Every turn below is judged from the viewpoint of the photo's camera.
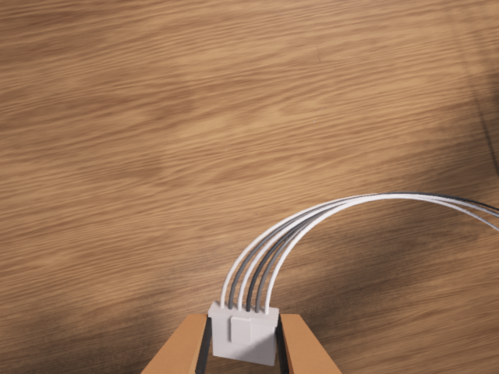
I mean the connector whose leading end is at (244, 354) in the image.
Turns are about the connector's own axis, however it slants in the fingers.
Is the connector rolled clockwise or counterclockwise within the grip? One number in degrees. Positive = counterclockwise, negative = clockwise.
-12
